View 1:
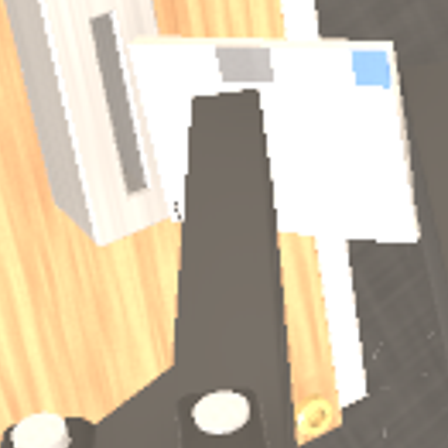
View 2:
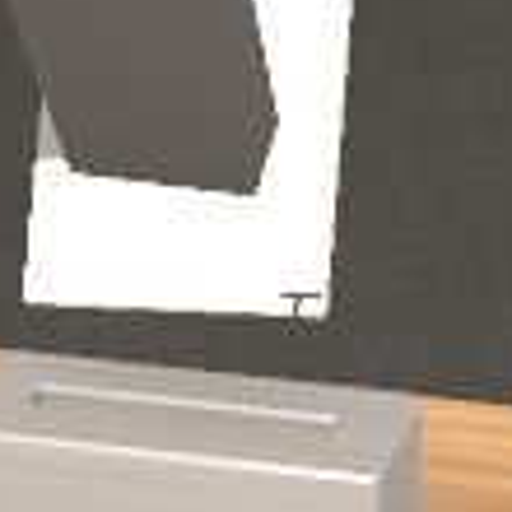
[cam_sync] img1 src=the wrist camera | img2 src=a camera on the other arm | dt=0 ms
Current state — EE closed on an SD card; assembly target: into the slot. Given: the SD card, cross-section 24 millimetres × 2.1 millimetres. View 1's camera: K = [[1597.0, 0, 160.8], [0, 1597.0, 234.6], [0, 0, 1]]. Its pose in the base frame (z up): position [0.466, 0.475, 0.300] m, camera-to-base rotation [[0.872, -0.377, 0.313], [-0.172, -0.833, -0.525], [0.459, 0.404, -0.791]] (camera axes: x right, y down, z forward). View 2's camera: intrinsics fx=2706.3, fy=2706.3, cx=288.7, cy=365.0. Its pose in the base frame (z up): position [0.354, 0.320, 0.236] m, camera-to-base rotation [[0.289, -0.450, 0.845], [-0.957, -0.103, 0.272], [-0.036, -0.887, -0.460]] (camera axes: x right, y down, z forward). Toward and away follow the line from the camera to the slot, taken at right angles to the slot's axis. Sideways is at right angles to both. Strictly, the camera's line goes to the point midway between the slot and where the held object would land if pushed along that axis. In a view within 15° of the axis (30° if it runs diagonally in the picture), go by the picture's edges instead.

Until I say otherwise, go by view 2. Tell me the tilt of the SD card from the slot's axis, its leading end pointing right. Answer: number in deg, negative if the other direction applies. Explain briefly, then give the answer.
Leading end at [173, 310]
10 mm back along its center line: [184, 182]
If it were straight, that would be at [165, 191]
The difference has a component of 19.1 px right
At about 13.08 px/mm, that's 19.1 / 13.08 = 1.5 mm
Its rear end leans asin(1.5 / 10) = 9° that way, so its leading end points left
Final answer: -9
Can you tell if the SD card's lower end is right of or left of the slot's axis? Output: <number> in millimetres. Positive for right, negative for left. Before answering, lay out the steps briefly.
Leading end at [173, 310], slot at [179, 409]
Gap along the axis ≈ 8.7 mm
Pushed straight in, it lands at [179, 409]
Its miss has a component of 0.8 px left
Scale that way ≈ 12.73 px/mm
Offset = 0.8 / 12.73 = 0.1 mm
Final answer: -0.1
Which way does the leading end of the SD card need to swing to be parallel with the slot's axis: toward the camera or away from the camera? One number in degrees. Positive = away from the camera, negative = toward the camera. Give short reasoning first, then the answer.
If it were straight, the SD card would be seen about 64° from end-on
It's seen about 97° from end-on
Its rear end leans 97 - 64 = 33° away from the camera, so its leading end points toward the camera
Final answer: 33
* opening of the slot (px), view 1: [121, 107]
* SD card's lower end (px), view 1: [153, 131]
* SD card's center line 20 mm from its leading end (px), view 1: [305, 139]
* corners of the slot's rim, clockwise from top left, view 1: [92, 20], [112, 13], [148, 188], [129, 196]
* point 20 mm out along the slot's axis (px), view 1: [198, 167]
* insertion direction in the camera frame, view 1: [-0.46, -0.40, 0.79]
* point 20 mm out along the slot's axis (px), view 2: [165, 175]
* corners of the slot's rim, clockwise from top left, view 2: [40, 385], [335, 418], [325, 435], [27, 400]
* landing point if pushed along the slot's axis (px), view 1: [121, 106]
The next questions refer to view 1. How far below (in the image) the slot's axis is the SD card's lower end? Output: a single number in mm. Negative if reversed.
-0.1
